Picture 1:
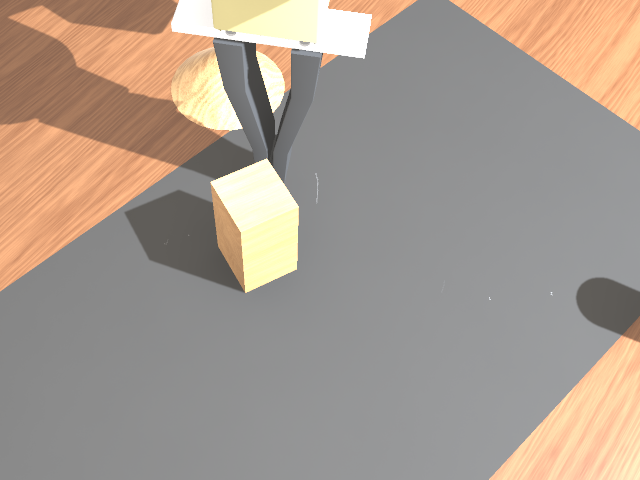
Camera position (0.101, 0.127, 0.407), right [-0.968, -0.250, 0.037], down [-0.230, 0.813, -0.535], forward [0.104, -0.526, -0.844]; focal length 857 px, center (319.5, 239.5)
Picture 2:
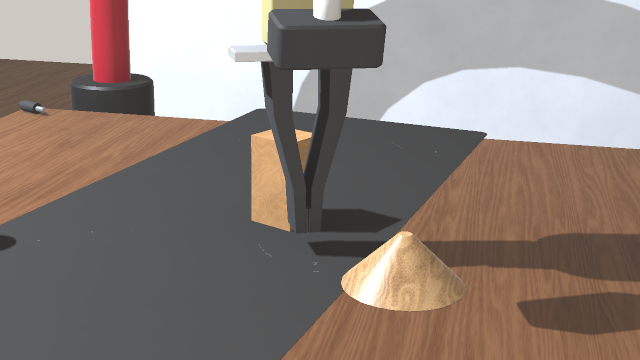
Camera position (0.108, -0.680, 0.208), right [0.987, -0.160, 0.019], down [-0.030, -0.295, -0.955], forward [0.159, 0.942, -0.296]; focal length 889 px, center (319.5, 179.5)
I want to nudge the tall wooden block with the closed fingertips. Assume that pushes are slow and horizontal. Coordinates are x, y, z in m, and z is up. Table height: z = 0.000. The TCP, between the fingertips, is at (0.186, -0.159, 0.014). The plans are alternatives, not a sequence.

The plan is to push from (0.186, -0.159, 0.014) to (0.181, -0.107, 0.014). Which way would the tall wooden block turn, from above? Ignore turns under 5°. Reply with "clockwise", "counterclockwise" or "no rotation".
clockwise

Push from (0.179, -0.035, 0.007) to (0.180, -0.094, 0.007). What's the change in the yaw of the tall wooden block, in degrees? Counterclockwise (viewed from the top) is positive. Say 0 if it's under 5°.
0

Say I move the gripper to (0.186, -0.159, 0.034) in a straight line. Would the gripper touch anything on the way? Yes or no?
No

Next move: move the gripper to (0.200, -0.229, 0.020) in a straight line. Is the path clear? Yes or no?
Yes
